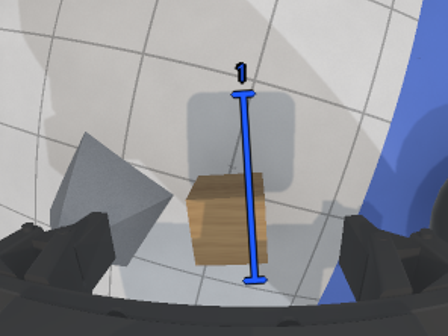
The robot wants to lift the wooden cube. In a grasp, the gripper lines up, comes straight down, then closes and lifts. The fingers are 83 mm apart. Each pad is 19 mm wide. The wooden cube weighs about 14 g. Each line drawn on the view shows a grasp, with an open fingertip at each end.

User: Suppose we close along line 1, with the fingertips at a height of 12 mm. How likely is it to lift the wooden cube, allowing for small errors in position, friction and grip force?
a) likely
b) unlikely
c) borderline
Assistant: a
